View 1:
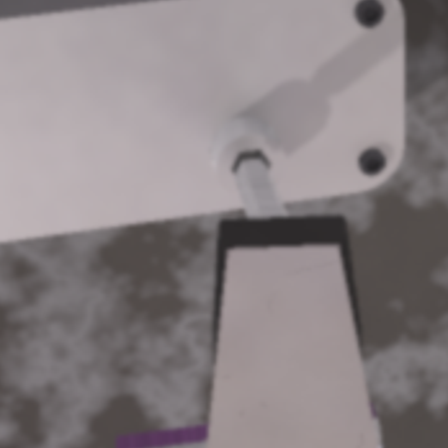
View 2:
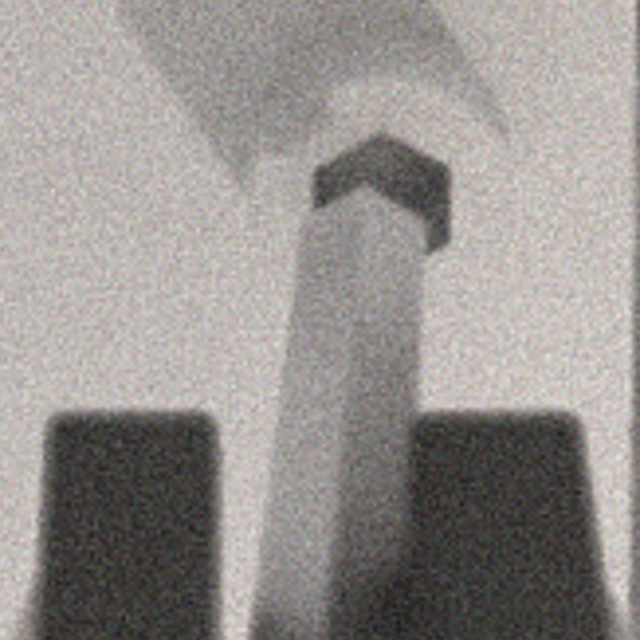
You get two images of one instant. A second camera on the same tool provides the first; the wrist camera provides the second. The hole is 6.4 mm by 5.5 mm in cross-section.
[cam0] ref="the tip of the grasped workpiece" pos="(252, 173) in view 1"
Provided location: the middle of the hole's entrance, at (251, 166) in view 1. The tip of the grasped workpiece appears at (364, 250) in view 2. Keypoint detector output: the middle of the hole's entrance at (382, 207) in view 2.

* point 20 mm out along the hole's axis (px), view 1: (273, 232)
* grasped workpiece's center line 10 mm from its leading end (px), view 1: (262, 202)
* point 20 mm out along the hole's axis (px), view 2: (404, 385)
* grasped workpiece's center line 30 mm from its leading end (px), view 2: (337, 554)
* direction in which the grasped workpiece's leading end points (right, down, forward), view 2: [0.06, -0.38, 0.92]
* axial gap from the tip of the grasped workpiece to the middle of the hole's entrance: 3.9 mm
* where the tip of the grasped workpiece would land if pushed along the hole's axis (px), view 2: (361, 218)
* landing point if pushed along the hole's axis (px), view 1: (248, 162)
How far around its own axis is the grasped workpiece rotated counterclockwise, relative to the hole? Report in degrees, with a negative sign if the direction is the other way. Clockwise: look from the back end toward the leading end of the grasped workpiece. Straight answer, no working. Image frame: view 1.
-1
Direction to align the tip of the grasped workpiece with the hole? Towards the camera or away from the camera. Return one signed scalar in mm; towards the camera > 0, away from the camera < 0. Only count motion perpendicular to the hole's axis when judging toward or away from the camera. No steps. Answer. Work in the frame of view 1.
-0.9
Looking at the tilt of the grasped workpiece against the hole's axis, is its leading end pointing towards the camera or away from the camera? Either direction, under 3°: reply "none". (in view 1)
away
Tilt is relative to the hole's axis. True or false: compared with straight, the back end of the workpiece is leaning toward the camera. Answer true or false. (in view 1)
true
